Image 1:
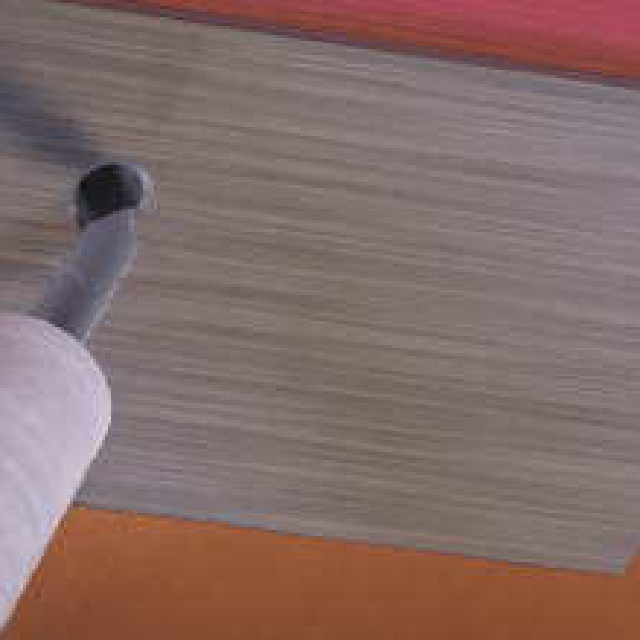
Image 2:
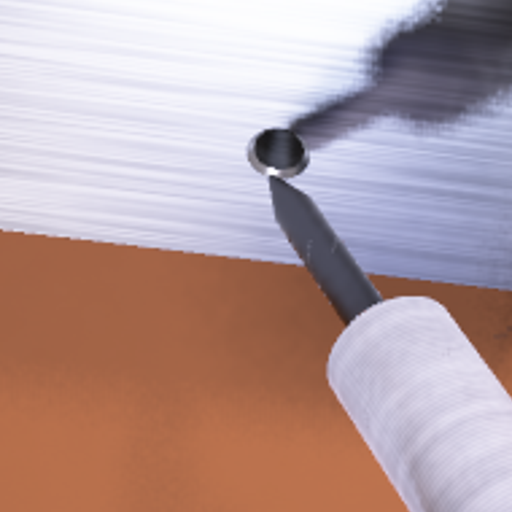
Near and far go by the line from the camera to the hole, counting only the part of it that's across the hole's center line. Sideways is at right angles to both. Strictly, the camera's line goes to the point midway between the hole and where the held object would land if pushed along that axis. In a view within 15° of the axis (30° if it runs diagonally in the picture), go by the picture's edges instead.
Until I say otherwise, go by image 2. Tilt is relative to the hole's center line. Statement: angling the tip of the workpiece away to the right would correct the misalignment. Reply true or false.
true

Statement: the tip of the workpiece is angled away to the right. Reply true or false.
false

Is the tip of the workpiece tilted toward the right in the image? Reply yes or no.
no
